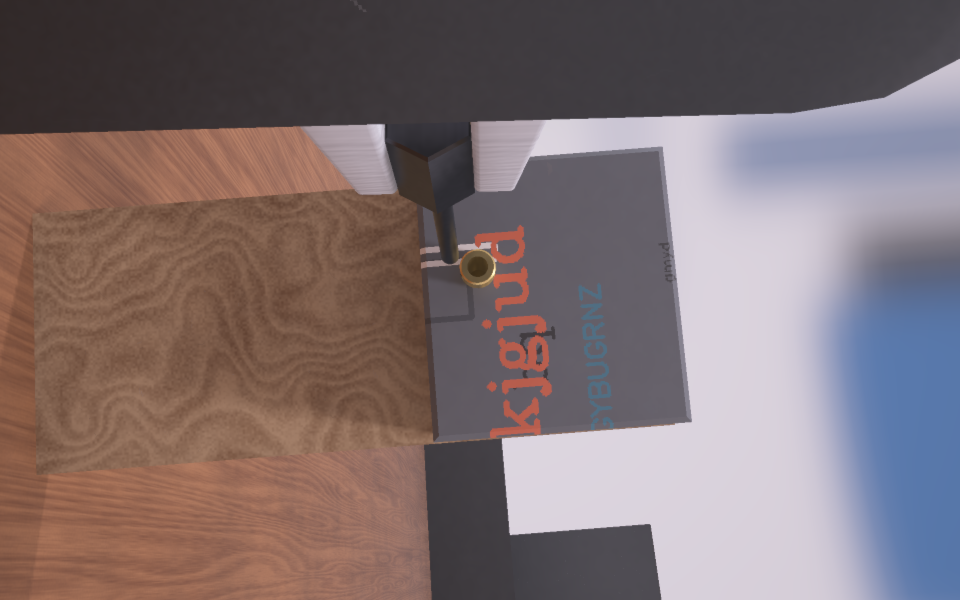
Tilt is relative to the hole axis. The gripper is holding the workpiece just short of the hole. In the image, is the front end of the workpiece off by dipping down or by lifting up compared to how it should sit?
down
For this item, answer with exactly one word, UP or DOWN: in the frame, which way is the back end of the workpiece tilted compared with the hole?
UP
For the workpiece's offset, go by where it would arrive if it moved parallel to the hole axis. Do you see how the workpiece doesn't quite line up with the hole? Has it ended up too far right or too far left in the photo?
It's ended up too far left.
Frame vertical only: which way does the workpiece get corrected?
Toward the bottom
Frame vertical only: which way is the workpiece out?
Toward the top
